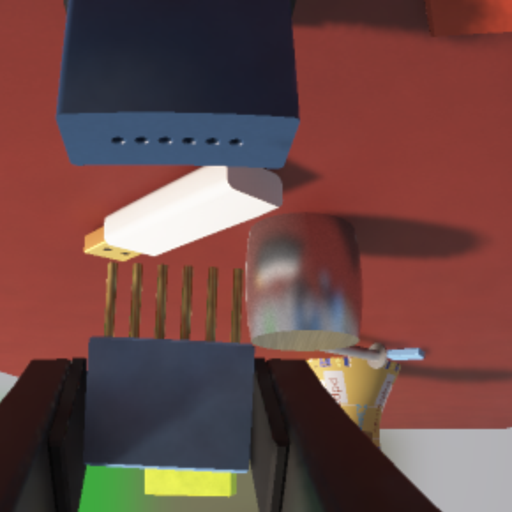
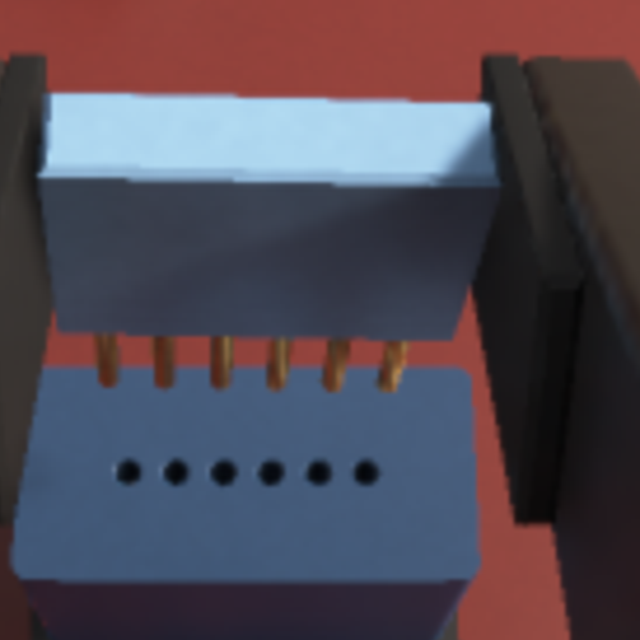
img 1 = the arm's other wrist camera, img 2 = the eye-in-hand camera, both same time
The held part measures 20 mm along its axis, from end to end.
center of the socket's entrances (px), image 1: (177, 140)
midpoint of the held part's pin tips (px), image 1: (175, 265)
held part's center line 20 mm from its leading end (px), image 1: (165, 463)
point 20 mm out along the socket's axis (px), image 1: (174, 318)
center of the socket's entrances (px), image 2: (246, 472)
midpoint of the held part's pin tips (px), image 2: (248, 381)
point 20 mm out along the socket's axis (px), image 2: (249, 336)
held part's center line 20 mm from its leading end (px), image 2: (271, 141)
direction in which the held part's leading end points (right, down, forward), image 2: [-0.05, 0.50, 0.87]
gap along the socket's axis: 14.5 mm
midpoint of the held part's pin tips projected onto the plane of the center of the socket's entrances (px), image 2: (246, 472)
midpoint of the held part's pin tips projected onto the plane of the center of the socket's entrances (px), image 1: (177, 140)
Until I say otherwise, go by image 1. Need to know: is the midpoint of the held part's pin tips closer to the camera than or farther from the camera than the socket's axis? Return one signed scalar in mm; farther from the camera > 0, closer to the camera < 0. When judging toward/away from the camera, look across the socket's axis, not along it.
0.0
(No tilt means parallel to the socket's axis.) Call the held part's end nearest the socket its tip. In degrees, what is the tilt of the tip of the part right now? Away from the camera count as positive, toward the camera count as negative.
-5°
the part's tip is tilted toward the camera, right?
yes
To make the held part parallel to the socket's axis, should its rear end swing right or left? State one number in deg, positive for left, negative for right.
-2
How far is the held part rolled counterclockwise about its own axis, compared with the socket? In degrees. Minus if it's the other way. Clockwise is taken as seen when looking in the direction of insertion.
0
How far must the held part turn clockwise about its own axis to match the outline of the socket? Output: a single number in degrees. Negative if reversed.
0
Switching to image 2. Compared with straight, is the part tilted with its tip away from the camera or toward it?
It's tilted with its tip toward the camera.
